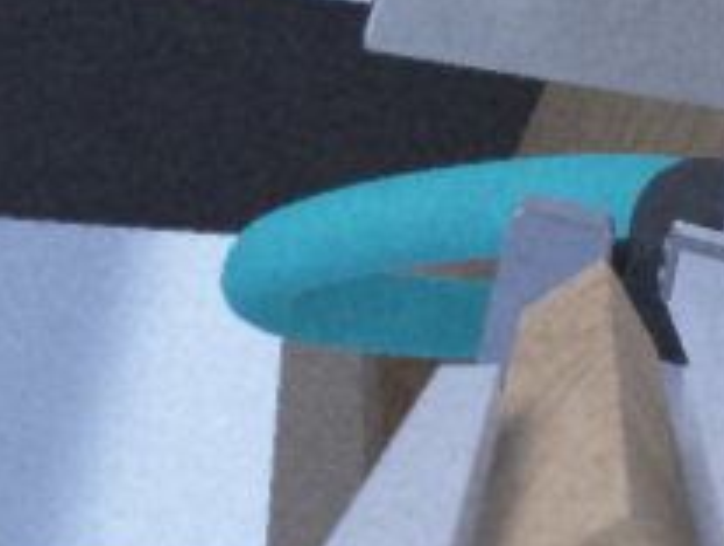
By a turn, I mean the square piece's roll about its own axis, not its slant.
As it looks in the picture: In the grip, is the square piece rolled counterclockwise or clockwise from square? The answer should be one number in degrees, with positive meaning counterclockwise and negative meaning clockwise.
30.8

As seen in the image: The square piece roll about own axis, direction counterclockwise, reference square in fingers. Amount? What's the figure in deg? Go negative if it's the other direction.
30.8

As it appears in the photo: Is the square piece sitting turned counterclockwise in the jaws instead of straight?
yes
